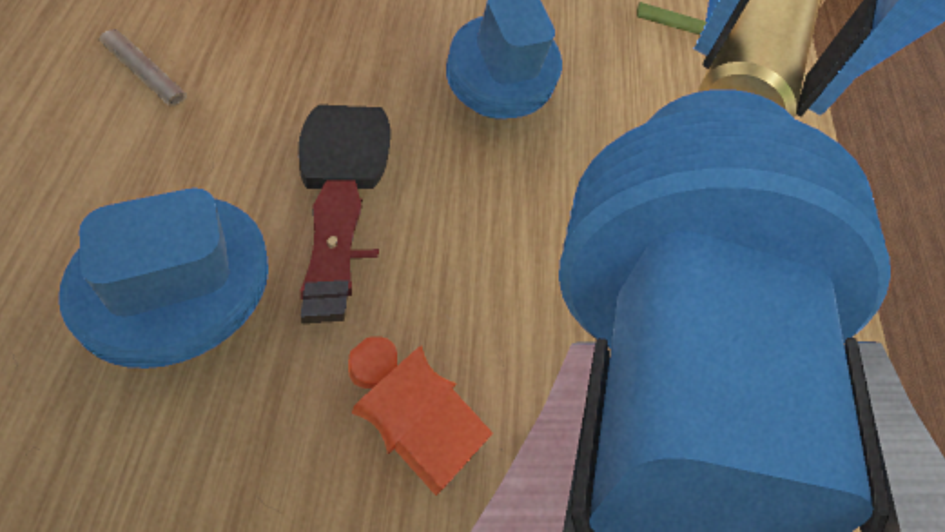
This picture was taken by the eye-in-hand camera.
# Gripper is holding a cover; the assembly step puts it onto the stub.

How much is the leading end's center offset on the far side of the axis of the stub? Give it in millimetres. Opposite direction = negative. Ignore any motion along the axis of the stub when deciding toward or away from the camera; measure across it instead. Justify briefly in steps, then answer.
Leading end at (721, 155), stub at (744, 108)
Gap along the axis ≈ 22.8 mm
Pushed straight on, it lands at (744, 89)
Its miss has a component of 18.2 px toward the camera
Scale that way ≈ 3.48 px/mm
Offset = 18.2 / 3.48 = 5.2 mm
So: -5.2

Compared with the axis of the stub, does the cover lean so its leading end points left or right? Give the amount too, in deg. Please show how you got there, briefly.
Leading end at (721, 155)
50 mm back along its center line: (727, 416)
If it were straight, that would be at (639, 399)
The difference has a component of 89.3 px right
At about 7.47 px/mm, that's 89.3 / 7.47 = 12.0 mm
Its back end leans asin(12.0 / 50) = 14° that way, so its leading end points left
So: left, 14°
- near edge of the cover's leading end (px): (742, 90)
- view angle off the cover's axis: 44°
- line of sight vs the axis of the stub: 39°
